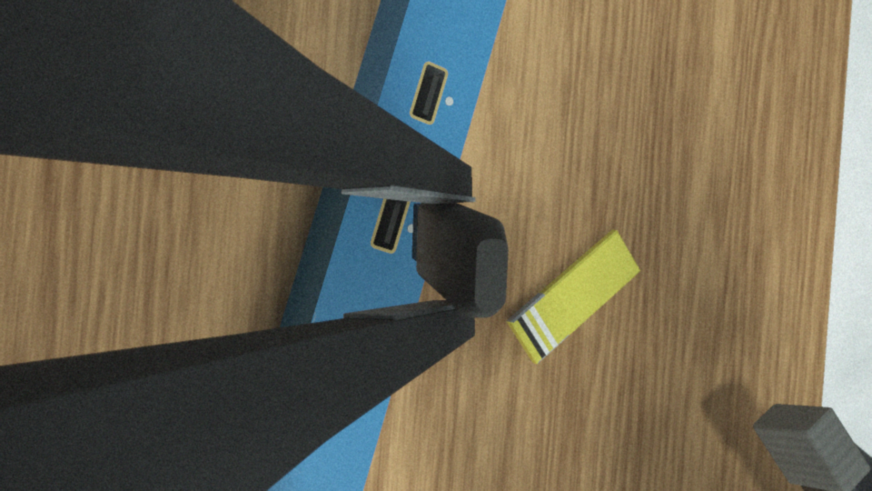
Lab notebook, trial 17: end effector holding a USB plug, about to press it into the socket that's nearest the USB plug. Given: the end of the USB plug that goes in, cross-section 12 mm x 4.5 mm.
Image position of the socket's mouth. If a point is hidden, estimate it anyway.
(390, 221)

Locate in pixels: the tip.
(422, 230)

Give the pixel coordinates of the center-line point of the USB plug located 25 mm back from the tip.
(450, 248)

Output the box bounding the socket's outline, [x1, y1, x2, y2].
[372, 191, 408, 251]

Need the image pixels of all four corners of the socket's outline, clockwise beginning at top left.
(388, 191), (408, 198), (392, 251), (372, 244)

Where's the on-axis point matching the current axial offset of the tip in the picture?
(413, 221)

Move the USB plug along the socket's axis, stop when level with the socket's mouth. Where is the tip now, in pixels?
(399, 229)

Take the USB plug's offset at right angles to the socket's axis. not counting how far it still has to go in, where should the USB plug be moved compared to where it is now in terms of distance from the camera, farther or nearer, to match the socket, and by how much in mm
nearer, 2.3 mm

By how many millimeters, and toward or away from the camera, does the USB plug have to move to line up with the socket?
2.3 mm toward the camera.

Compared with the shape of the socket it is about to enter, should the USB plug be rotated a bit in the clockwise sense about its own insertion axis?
Yes

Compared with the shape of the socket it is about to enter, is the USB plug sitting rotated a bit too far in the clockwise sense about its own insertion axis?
No

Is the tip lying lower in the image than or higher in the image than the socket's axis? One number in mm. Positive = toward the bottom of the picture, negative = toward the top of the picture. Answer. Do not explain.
1.9

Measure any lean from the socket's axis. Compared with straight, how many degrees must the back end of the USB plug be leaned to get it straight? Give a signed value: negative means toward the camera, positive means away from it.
+11°

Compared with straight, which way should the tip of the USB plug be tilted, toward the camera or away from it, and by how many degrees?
Toward the camera, 11°

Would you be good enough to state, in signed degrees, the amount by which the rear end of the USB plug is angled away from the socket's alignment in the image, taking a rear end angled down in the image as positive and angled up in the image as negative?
+7°

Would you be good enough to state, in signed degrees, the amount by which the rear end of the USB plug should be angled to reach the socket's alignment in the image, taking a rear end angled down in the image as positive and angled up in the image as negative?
-7°
